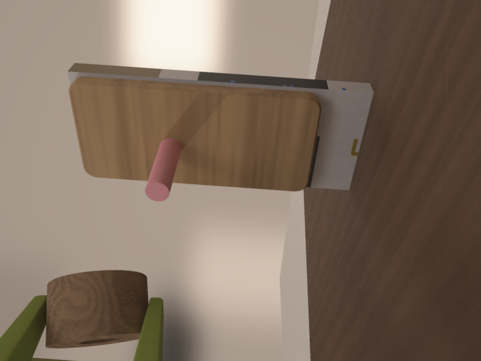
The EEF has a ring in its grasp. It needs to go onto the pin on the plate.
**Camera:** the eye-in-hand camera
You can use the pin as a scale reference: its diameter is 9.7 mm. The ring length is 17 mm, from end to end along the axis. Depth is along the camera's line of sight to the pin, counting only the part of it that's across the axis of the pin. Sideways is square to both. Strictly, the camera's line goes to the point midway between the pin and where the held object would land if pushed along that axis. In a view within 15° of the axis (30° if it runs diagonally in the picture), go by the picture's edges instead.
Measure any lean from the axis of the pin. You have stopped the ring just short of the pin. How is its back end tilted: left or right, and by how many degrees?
Right, 20°
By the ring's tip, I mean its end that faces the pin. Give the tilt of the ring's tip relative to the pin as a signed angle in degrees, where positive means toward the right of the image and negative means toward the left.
-20°
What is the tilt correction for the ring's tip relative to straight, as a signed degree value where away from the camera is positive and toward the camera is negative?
+25°
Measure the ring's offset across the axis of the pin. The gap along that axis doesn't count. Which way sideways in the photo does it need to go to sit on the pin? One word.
right
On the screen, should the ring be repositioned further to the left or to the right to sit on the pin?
It should be repositioned further to the right.
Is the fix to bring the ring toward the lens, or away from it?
Away from the lens, 3.3 mm.
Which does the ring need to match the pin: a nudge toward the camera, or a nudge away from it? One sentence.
It needs a nudge away from the camera.
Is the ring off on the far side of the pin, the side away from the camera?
No
